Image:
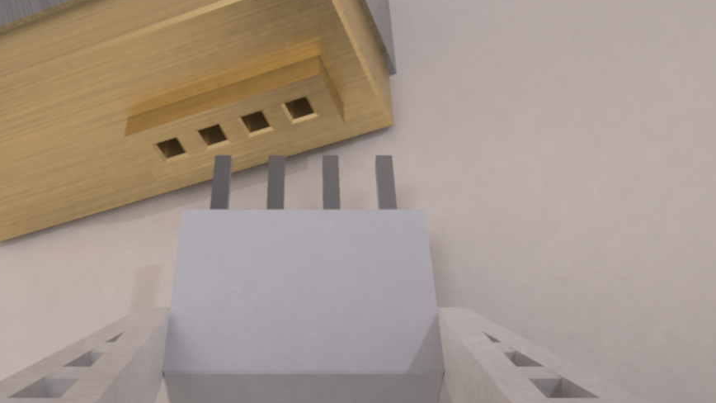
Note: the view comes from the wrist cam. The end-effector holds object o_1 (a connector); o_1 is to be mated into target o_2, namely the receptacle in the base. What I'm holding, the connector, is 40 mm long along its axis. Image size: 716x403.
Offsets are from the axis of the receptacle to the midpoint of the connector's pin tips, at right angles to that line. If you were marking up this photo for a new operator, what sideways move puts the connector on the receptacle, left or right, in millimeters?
Left, 11.3 mm
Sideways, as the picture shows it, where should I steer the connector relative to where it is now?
Further left
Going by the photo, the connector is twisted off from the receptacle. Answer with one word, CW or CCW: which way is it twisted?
CW
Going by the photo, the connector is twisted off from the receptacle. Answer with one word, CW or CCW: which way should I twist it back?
CCW
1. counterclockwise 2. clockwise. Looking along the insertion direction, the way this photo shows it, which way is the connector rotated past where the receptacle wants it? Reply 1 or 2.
2
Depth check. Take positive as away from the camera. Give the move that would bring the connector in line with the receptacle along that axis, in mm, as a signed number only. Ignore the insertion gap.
+8.8
